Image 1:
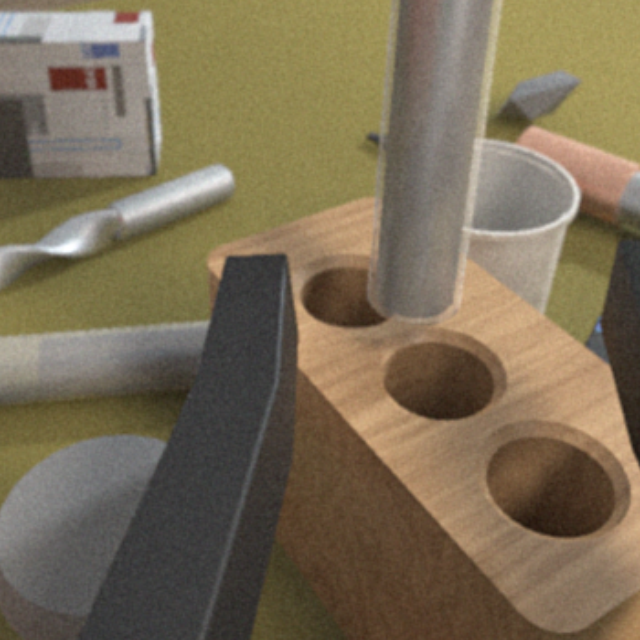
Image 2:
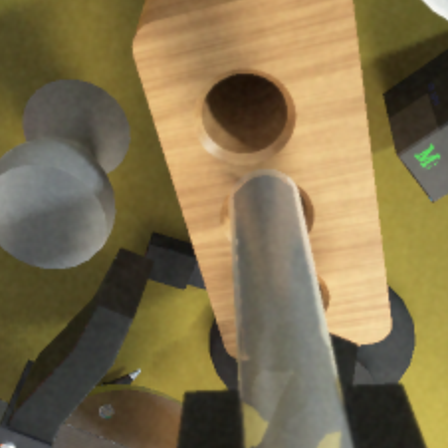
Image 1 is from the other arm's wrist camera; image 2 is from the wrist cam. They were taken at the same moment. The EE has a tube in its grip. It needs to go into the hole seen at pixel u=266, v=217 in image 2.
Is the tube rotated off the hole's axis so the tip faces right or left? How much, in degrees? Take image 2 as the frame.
left, 4°
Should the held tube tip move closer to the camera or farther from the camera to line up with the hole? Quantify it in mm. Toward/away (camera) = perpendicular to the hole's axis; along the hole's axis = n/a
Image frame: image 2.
farther, 10.4 mm
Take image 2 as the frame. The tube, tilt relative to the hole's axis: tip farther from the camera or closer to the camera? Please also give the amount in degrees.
farther, 6°
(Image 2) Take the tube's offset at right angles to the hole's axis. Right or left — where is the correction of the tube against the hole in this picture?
Right
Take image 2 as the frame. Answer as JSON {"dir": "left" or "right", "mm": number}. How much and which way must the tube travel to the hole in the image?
{"dir": "right", "mm": 0.8}
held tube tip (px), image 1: [413, 302]
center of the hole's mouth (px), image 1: [439, 371]
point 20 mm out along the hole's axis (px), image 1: [451, 282]
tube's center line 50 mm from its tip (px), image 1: [442, 32]
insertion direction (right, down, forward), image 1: [-0.03, 0.83, 0.55]
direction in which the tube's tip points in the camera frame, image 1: [-0.05, 0.90, 0.44]
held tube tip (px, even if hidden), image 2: [263, 200]
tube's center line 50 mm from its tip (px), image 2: [279, 319]
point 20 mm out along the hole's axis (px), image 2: [266, 265]
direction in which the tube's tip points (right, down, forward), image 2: [0.03, -0.61, 0.79]
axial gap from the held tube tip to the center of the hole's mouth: 8.0 mm
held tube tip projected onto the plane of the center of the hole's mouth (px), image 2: [264, 182]
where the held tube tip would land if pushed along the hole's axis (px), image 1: [409, 336]
